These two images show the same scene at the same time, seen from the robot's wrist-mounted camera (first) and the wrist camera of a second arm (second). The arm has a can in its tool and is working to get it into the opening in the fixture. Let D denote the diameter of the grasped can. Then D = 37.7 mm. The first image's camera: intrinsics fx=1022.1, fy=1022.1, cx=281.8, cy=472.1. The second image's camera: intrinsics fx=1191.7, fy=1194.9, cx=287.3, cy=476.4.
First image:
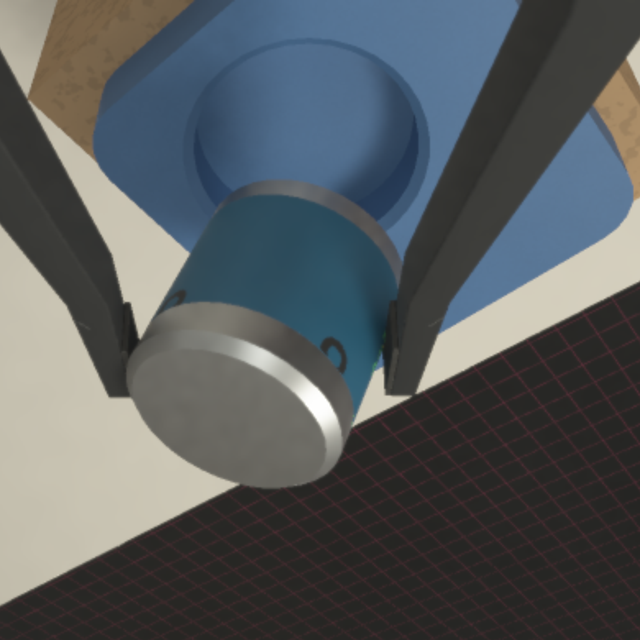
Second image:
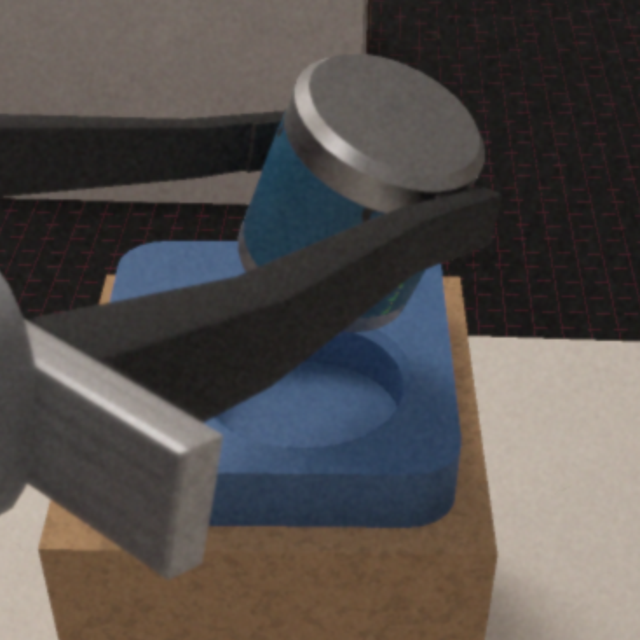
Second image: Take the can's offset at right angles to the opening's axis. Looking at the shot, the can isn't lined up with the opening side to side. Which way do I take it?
Left
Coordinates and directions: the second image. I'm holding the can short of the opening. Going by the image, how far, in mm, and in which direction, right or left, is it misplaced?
3.8 mm, right
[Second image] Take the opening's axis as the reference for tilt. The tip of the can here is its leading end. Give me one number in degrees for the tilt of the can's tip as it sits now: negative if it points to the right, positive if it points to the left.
+19°
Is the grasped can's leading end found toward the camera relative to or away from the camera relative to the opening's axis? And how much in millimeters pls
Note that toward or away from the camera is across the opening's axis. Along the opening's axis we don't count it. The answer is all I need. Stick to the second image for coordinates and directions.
Away, 4.4 mm
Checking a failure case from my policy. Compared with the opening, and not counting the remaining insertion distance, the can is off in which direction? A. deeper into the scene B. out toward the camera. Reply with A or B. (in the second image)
A
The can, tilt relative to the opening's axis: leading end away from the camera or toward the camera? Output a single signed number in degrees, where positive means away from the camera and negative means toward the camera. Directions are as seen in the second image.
9
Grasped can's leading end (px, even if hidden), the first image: (308, 258)
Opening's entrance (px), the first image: (306, 158)
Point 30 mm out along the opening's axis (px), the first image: (310, 252)
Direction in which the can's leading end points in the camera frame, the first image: [0.34, -0.77, 0.54]
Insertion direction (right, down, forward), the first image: [-0.01, -0.75, 0.66]
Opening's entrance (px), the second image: (303, 375)
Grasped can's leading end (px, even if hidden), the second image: (321, 271)
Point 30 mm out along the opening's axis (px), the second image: (302, 257)
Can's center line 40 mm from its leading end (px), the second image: (394, 114)
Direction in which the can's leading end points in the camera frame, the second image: [-0.31, 0.59, 0.75]
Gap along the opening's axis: 23.8 mm
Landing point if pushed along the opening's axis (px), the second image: (320, 362)
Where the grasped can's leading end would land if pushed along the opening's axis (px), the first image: (305, 184)
